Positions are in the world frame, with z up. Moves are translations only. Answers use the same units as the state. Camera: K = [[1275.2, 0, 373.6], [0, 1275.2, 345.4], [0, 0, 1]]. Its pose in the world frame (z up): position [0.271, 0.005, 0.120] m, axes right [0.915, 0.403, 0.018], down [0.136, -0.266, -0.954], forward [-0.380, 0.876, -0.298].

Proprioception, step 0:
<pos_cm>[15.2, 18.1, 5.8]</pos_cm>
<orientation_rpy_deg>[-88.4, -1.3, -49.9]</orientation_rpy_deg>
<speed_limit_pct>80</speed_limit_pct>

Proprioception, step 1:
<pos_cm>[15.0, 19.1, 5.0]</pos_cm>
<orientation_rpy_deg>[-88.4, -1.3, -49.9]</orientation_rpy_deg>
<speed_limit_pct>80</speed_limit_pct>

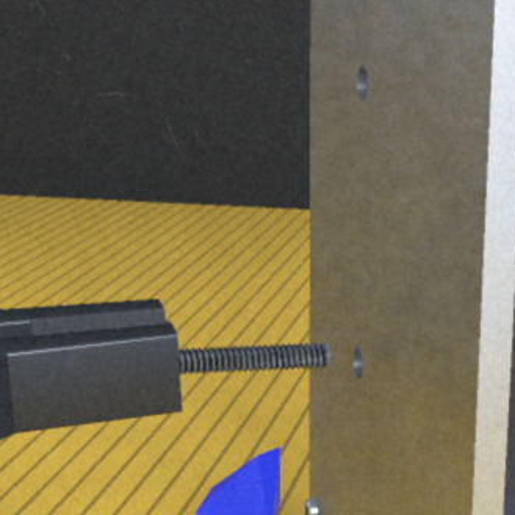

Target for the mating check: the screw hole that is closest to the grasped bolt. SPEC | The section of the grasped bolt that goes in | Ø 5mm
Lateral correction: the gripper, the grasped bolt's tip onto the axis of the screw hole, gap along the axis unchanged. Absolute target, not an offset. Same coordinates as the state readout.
[14.8, 19.3, 4.7]
